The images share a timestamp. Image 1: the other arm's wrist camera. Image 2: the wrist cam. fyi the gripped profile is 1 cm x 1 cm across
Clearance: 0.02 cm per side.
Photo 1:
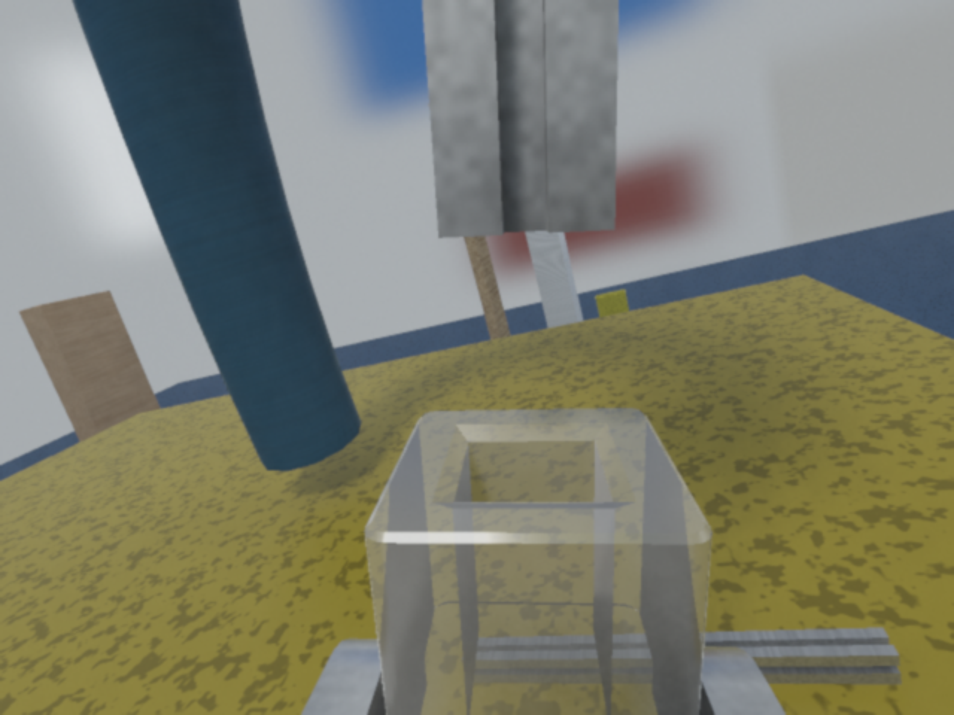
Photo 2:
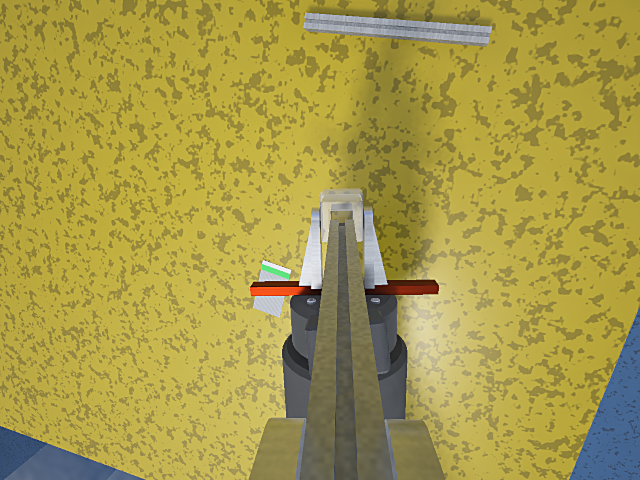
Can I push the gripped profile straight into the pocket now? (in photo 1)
Yes. It's lined up and straight, so guide it straight in.
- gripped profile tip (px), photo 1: (525, 230)
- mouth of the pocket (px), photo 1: (531, 457)
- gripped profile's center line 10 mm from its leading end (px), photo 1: (520, 61)
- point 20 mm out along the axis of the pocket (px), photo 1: (523, 170)
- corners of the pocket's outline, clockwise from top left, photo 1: (467, 429), (594, 428), (615, 493), (451, 493)
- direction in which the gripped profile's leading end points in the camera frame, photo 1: [0.05, 0.96, 0.27]
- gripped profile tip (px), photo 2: (342, 230)
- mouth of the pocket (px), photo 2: (341, 222)
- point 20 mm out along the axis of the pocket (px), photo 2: (342, 233)
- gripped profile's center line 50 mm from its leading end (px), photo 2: (342, 273)
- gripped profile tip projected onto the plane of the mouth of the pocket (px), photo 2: (341, 222)
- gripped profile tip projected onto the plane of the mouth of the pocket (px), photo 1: (531, 457)
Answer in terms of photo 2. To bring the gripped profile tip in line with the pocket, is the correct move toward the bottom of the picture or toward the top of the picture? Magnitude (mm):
0 mm
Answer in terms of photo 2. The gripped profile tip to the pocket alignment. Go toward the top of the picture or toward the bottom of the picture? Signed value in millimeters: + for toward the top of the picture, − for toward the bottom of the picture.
0
